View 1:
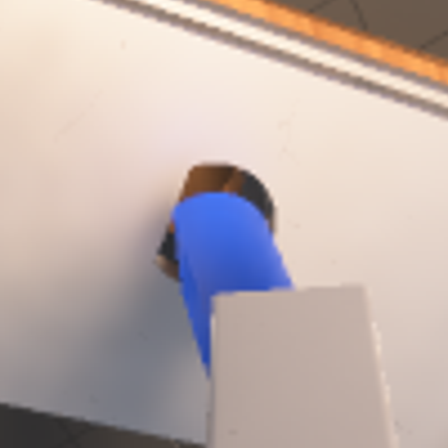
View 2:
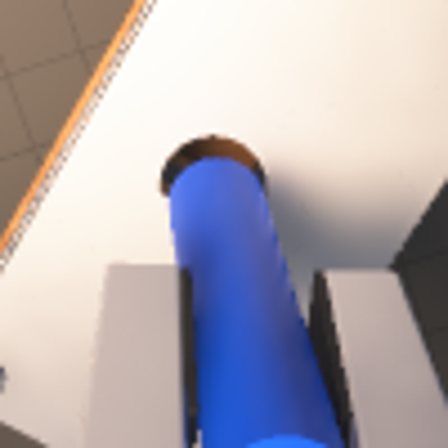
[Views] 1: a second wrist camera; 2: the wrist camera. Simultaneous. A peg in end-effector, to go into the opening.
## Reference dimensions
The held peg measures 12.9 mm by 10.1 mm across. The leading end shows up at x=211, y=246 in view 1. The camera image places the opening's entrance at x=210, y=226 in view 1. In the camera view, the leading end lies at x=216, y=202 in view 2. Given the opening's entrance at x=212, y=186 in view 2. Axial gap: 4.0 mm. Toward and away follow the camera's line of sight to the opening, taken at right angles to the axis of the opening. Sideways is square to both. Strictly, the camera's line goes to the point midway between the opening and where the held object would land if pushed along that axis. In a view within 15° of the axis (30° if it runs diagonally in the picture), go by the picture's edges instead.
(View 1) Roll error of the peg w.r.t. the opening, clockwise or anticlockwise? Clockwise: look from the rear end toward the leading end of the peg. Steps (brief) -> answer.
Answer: Across its leading end, its midline runs from x=164, y=254 to x=257, y=239
Matched to the opening, that would run from x=167, y=234 to x=254, y=258
So it's rolled about 27° anticlockwise
So: Anticlockwise
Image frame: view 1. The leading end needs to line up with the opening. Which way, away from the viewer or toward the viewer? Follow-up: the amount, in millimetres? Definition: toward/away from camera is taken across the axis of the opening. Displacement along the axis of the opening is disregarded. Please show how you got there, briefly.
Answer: View 1: leading end at x=211, y=246, opening at x=210, y=226
View 2: leading end at x=216, y=202, opening at x=212, y=186
Let g be the gap along the axis, d the offset away from view 1's camera, and s the offset to the right in view 1
s ≈ -1.0 mm
In view 1 it looks 1.9 mm out along the axis: 0.44 g + 0.9 d + 0.01 s = 1.9
In view 2 it looks 2.2 mm out along the axis: 0.34 g - 0.27 d - 0.9 s = 2.2
Solving: g = 4.0 mm, d = 0.2 mm
So: 0.2 mm toward
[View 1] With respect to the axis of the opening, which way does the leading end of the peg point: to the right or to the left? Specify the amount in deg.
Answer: 4° right
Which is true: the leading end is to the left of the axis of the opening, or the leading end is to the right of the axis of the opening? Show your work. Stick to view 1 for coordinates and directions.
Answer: Leading end at x=211, y=246, opening at x=210, y=226
Gap along the axis ≈ 4.0 mm
Pushed straight in, it lands at x=203, y=232
Its miss has a component of 8.9 px to the left
Scale that way ≈ 9.14 px/mm
Offset = 8.9 / 9.14 = 1.0 mm
So: Left
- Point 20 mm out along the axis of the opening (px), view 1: x=253, y=308
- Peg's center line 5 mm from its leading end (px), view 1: x=219, y=270
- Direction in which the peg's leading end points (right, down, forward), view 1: [-0.21, -0.56, 0.80]
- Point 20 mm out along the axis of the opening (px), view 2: x=212, y=241
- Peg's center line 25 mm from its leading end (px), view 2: x=235, y=288
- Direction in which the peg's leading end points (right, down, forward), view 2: [-0.03, -0.31, 0.95]
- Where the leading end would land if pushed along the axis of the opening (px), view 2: x=216, y=192
